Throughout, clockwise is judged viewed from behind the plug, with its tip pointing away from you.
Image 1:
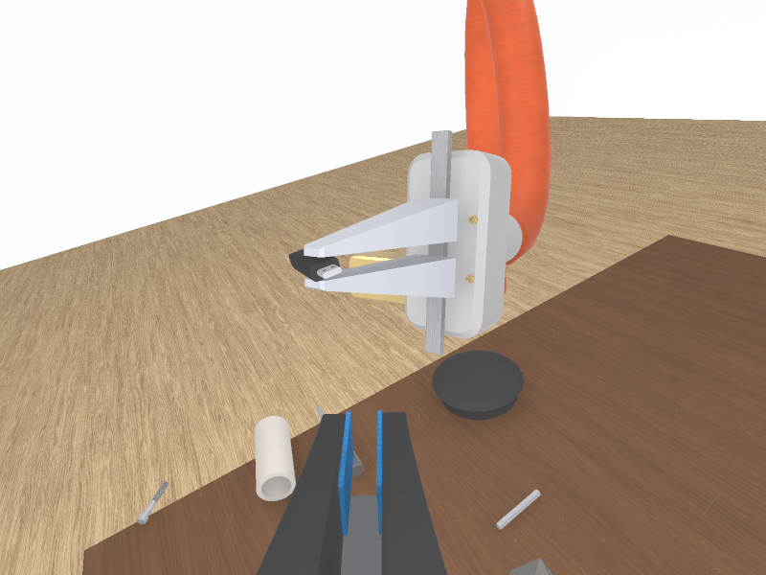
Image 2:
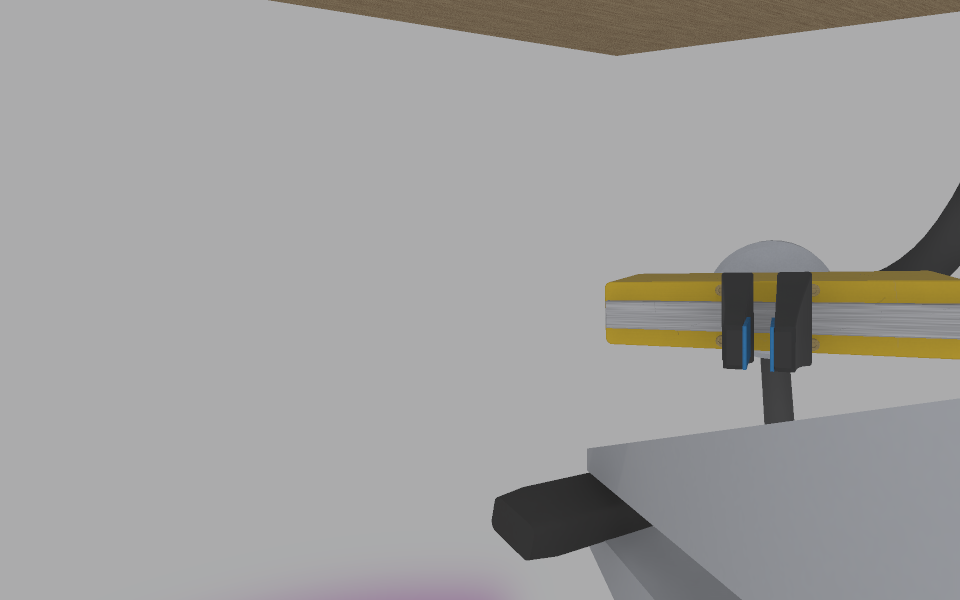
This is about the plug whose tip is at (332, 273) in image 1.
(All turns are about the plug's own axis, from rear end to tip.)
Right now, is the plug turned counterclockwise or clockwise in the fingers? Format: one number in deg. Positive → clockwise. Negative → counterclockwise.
18
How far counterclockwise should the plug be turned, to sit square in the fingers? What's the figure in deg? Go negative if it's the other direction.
18
